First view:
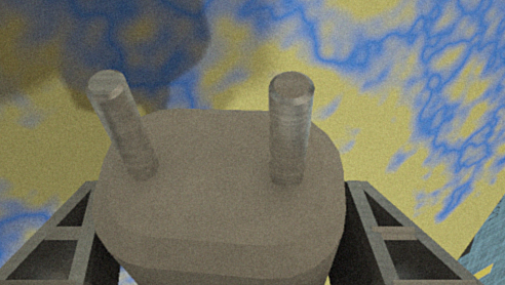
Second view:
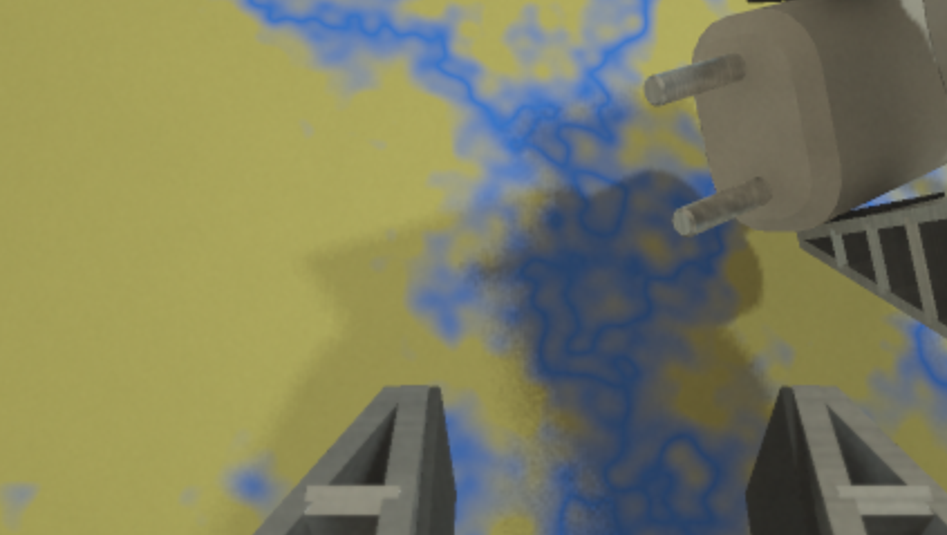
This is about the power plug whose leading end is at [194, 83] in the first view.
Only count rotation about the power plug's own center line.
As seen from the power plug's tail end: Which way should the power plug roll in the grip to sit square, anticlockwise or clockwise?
Clockwise
